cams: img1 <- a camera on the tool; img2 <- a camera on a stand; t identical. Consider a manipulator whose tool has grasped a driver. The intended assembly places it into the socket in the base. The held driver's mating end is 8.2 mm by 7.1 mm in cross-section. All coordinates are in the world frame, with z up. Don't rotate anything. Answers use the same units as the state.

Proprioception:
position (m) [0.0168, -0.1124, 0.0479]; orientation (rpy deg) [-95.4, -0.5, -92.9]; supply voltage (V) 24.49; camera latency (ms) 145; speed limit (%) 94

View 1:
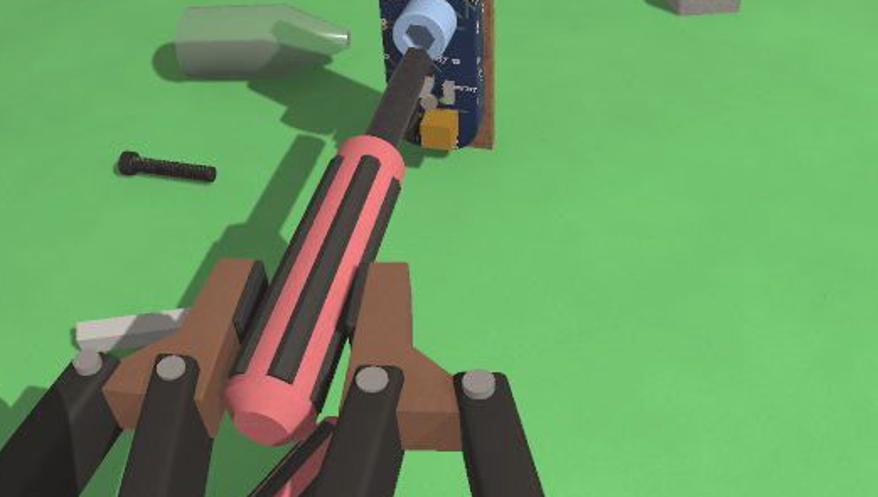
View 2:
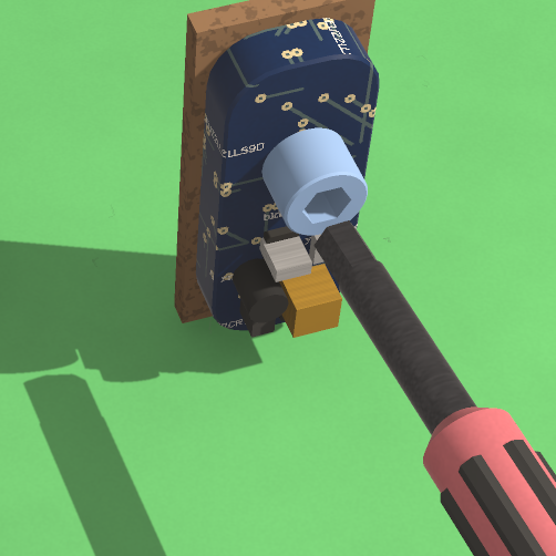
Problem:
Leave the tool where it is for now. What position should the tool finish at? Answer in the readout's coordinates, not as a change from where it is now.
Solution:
[0.0168, -0.1124, 0.0479]

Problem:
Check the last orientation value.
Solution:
[-95.4, -0.5, -92.9]
